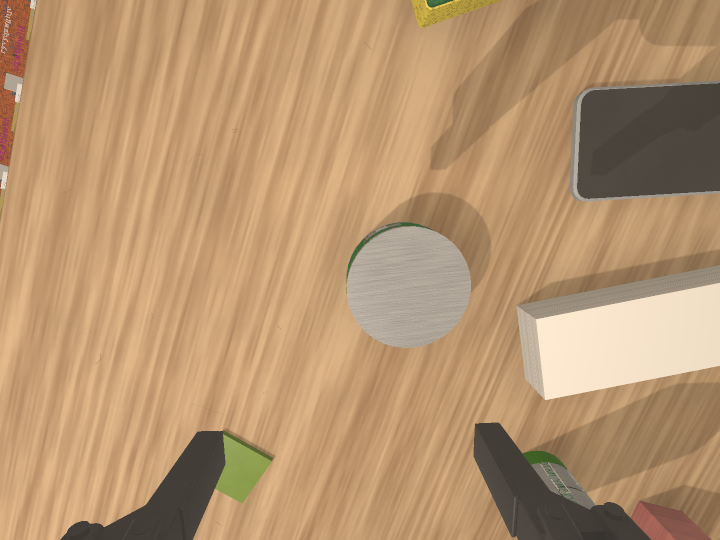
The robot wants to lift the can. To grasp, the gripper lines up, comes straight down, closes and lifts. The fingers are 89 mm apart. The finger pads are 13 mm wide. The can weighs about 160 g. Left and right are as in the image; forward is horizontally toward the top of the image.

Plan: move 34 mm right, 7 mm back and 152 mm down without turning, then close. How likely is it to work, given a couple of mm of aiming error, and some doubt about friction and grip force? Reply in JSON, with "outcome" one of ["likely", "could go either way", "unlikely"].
{"outcome": "could go either way"}

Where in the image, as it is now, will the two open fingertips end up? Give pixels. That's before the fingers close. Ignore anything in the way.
(333, 323) and (454, 321)

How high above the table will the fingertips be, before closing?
20 mm

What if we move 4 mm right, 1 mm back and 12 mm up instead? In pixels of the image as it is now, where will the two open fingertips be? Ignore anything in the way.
(227, 473) and (497, 464)
